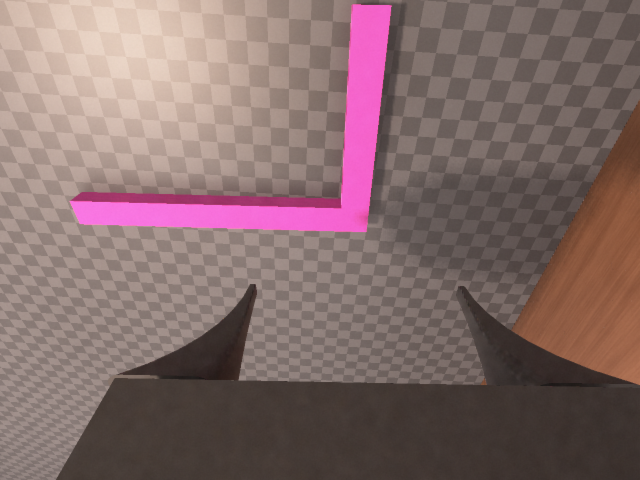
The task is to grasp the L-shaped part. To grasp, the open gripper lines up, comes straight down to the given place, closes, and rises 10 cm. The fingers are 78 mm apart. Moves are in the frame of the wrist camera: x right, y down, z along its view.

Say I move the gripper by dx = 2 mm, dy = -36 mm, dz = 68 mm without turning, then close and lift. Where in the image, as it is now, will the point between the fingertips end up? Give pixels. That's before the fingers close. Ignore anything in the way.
(347, 210)

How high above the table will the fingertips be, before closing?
2 mm

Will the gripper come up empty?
Yes.

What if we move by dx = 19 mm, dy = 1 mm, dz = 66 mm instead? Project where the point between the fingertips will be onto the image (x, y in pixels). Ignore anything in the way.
(375, 273)

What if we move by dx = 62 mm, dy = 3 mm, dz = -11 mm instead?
(533, 301)

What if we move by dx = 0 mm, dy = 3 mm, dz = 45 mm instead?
(346, 281)

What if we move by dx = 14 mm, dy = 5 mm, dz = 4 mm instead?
(390, 300)

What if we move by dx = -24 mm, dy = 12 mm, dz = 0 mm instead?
(294, 321)

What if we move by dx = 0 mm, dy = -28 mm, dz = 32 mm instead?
(348, 222)

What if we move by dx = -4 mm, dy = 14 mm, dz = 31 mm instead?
(341, 309)
